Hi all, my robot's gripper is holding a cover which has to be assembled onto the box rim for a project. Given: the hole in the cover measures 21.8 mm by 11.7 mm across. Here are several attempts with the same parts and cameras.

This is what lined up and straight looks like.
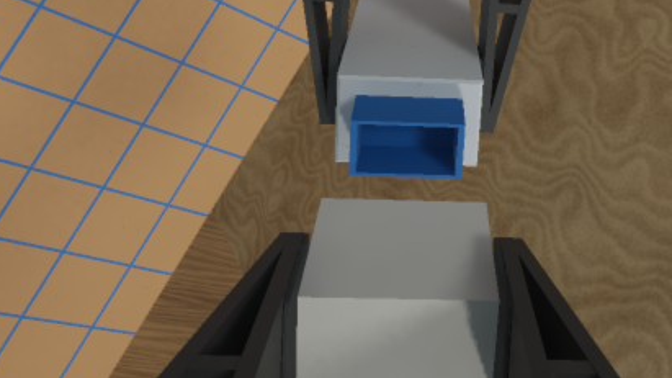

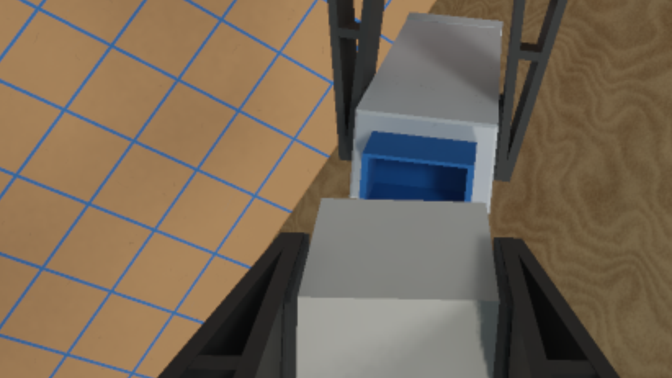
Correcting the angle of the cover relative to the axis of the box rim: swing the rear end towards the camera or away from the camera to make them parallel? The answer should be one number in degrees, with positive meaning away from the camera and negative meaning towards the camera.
-4

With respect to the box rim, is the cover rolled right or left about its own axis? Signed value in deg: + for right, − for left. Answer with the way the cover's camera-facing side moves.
-1

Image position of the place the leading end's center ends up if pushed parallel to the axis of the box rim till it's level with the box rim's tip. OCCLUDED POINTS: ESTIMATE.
(422, 163)

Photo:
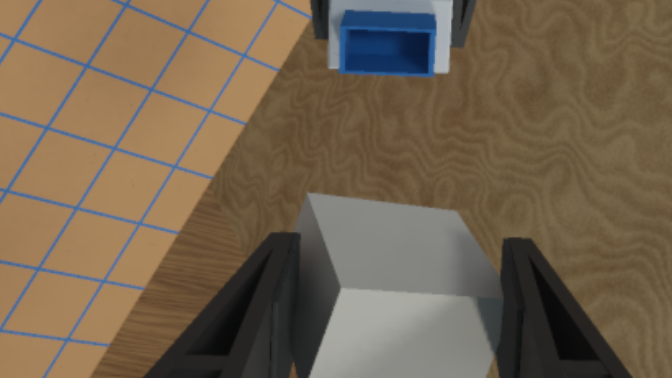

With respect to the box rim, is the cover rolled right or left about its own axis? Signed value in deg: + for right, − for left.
18

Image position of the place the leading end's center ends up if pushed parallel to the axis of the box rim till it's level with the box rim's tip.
(388, 82)

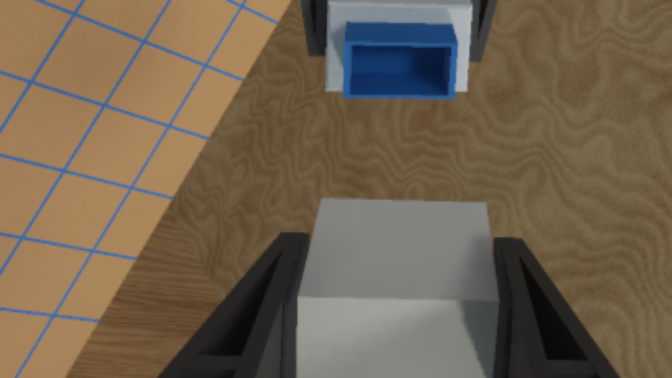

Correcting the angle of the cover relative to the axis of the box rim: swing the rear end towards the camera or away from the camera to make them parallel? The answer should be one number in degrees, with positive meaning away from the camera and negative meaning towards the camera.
0

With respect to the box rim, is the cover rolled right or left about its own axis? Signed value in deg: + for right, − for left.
0

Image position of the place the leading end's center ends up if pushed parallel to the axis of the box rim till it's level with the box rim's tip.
(397, 137)

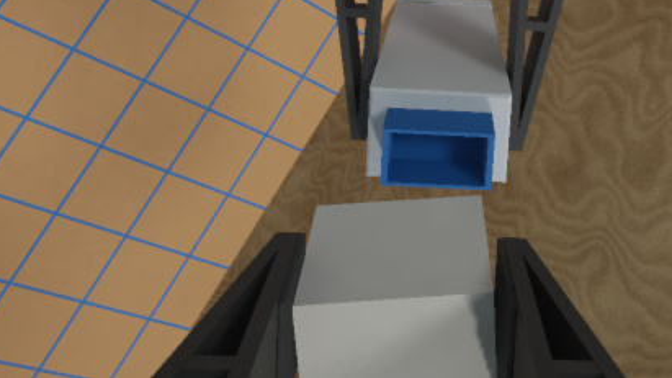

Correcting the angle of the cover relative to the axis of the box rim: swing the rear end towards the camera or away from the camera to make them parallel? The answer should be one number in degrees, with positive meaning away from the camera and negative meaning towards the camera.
-5

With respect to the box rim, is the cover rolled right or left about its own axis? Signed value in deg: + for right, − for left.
-6

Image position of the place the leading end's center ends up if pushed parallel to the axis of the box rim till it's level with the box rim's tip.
(411, 158)

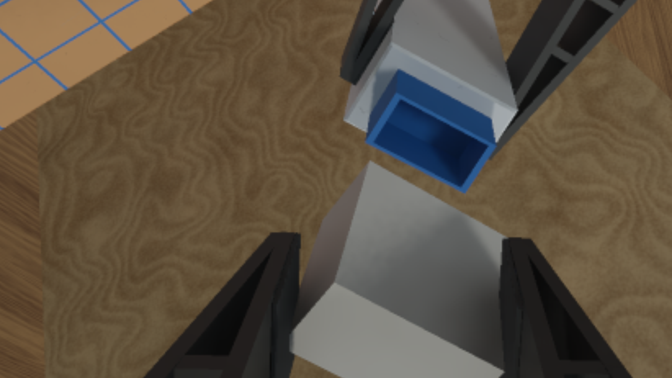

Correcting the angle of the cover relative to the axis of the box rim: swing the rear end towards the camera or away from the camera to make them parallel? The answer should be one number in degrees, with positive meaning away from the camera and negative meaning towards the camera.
-12

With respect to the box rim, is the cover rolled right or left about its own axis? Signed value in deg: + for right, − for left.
2

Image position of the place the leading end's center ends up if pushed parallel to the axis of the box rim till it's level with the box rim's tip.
(417, 144)
